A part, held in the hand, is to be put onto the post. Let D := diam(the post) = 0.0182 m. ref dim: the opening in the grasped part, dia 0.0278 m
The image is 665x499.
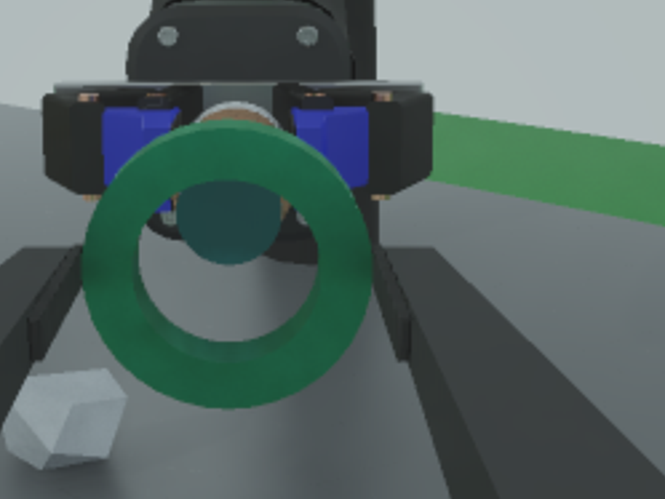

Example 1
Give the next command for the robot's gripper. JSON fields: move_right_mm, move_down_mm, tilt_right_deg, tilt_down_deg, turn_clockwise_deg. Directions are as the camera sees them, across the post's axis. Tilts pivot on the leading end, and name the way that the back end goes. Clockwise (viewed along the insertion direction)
{"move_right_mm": -0.4, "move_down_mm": -2.2, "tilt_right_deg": 0, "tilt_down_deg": 0, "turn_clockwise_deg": 0}
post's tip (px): (228, 214)
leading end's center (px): (228, 256)
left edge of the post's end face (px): (175, 214)
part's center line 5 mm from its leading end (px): (227, 265)
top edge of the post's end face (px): (228, 161)
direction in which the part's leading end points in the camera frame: [-0.01, -0.24, 0.97]
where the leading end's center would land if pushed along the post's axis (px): (231, 226)
